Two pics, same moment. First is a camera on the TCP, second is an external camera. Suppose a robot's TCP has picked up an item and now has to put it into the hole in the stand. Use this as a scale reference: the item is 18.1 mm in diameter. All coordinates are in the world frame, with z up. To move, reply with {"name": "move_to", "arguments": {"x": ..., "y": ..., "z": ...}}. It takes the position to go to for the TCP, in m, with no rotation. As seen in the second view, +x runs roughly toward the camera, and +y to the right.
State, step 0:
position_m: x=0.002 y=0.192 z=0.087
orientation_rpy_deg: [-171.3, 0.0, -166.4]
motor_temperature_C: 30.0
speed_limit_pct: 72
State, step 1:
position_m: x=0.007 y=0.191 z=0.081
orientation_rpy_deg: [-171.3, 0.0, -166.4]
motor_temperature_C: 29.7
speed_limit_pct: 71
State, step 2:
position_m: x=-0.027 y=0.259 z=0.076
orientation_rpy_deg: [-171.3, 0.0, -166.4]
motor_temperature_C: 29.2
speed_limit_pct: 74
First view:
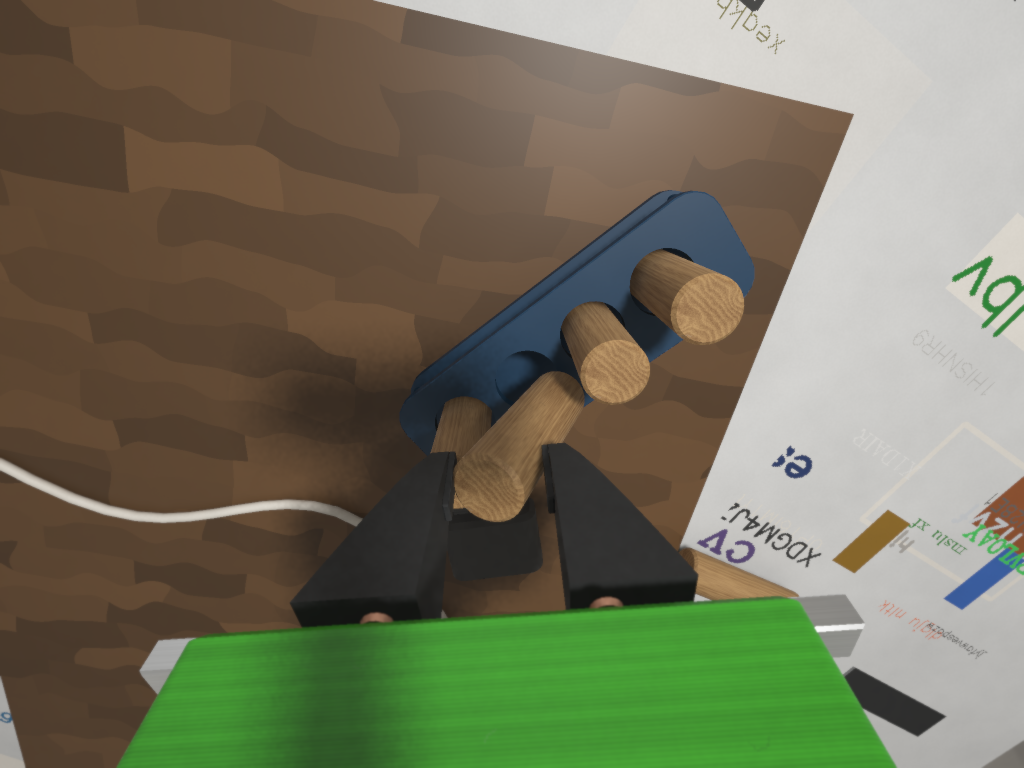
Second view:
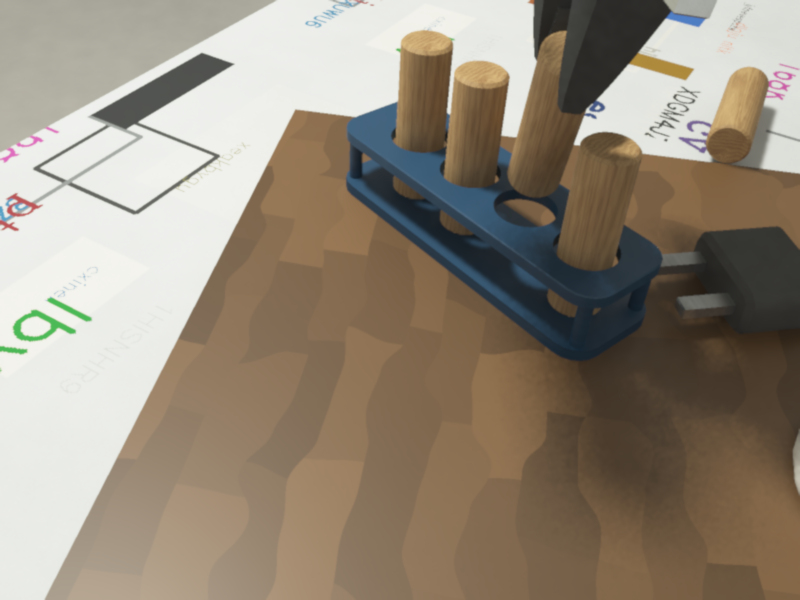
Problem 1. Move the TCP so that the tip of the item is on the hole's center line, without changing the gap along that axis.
{"name": "move_to", "arguments": {"x": -0.016, "y": 0.257, "z": 0.076}}
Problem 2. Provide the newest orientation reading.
[-171.3, 0.0, -166.4]
